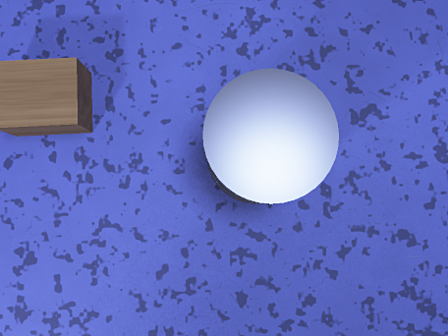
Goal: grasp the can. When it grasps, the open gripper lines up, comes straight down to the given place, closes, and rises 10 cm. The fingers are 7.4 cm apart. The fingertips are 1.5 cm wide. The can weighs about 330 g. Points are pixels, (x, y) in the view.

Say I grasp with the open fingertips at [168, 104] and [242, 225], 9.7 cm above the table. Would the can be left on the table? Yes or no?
Yes
